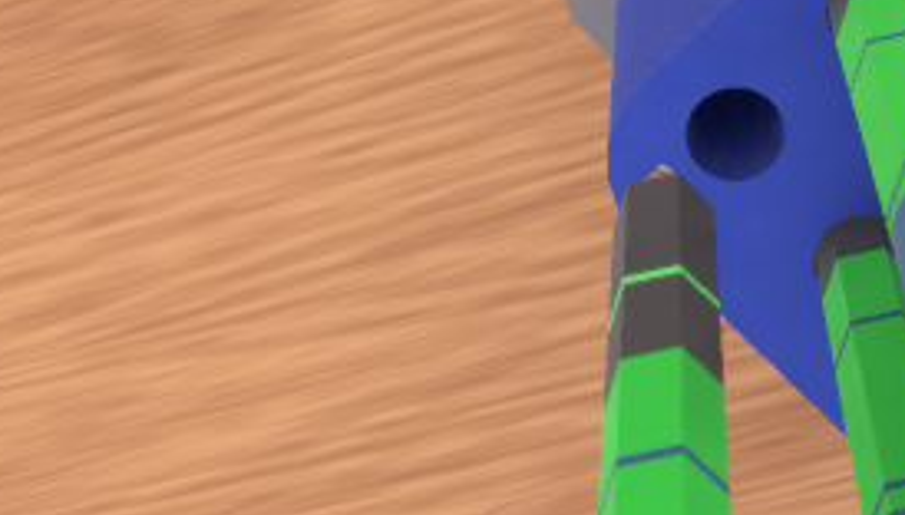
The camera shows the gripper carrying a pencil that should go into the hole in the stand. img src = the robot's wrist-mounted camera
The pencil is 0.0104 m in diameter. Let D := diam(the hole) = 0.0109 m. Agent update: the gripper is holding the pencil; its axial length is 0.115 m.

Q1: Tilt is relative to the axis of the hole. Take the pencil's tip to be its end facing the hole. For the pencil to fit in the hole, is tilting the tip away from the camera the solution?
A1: Yes
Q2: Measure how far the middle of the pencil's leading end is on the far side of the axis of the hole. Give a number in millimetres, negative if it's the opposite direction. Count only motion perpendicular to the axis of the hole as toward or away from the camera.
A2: 1
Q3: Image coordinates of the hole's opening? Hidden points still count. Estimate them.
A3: [735, 134]
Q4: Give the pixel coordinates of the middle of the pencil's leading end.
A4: [663, 170]
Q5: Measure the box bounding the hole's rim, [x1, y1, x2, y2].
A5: [685, 87, 784, 180]
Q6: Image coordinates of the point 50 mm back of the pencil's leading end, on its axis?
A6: [663, 400]
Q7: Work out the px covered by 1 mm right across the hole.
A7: 9.2
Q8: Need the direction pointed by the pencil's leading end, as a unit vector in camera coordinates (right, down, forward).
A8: [0.00, -0.37, 0.93]
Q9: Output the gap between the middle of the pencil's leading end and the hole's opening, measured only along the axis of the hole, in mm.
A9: 8 mm
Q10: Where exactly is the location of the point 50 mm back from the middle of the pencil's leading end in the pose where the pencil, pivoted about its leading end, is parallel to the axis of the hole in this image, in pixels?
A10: [666, 380]
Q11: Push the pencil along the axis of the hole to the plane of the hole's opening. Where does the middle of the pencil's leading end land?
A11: [663, 143]
